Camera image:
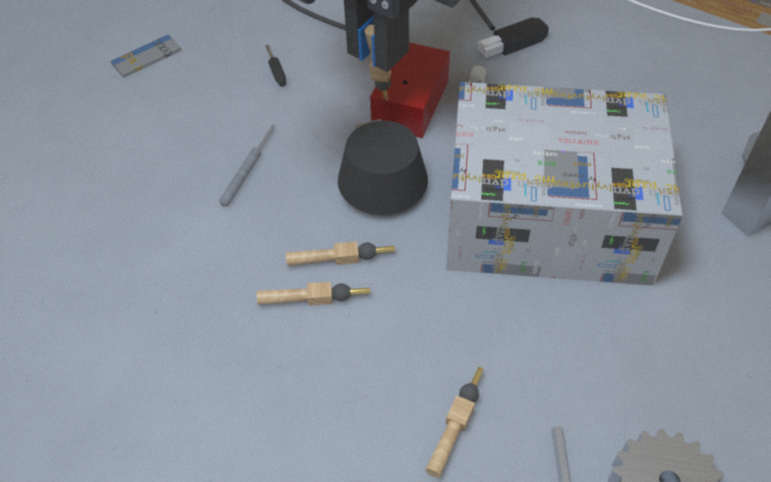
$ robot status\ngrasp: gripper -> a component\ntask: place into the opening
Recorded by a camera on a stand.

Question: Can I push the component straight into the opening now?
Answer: No. Tilt the component's upper end 7 degrees right and 10 degrees farther from the camera, pivoting on its tip. Move the component 12.3 mm right and 17.3 mm farther from the camera. Then push it straight in.
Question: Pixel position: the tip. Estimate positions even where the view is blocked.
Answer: (386, 98)
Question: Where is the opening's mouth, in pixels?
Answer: (404, 82)
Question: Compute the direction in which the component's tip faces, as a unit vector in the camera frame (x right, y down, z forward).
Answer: [0.13, 0.46, 0.88]
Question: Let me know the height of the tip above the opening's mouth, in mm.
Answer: 1.9
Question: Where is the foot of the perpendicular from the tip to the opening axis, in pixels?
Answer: (404, 80)
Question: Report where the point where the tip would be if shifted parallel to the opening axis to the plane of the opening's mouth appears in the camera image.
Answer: (386, 100)
